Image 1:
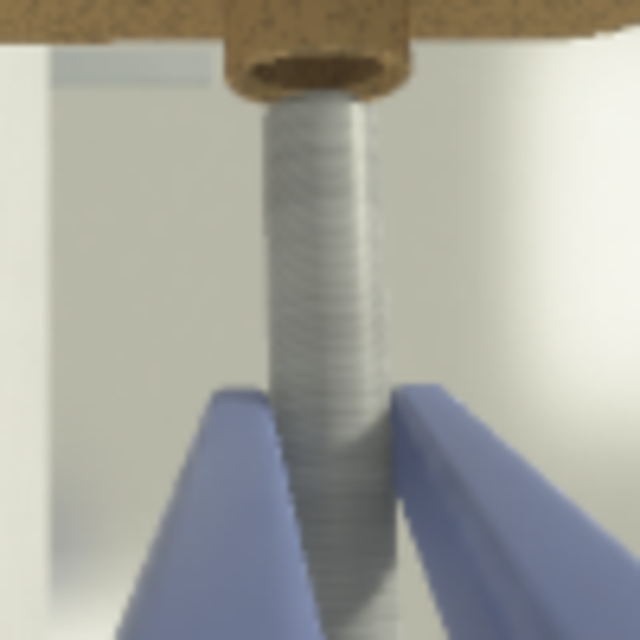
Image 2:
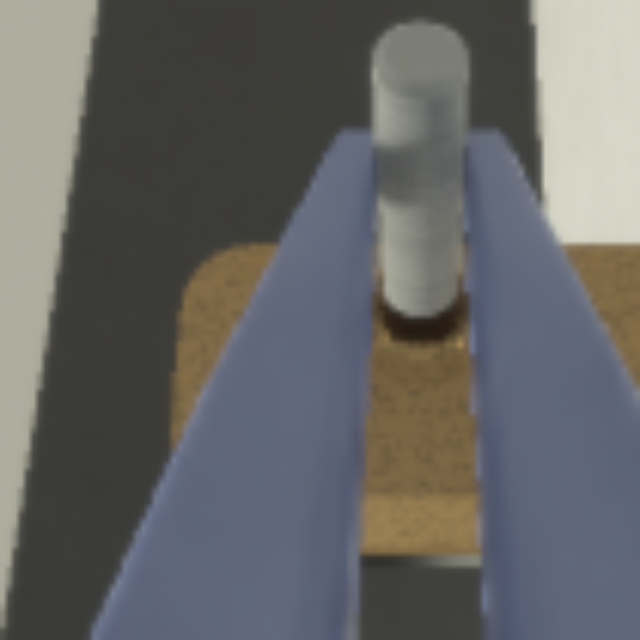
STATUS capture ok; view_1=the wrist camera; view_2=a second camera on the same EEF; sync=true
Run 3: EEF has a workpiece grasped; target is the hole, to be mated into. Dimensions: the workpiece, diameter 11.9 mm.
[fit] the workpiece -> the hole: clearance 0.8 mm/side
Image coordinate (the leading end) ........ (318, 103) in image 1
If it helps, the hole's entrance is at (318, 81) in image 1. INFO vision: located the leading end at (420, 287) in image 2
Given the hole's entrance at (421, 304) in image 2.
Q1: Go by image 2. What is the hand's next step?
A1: Shift the workpiece 2.0 mm towards the camera. Then guide it straight in.
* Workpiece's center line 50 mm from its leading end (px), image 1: (337, 607)
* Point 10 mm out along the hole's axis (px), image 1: (322, 176)
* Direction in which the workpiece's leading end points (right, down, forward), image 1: [-0.03, -0.98, 0.22]
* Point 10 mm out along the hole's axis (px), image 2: (421, 274)
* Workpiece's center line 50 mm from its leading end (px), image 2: (420, 107)
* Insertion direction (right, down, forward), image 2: [0.00, 0.53, 0.85]
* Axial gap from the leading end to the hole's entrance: 1.7 mm
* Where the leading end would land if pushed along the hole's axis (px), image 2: (420, 292)
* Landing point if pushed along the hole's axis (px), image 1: (317, 87)
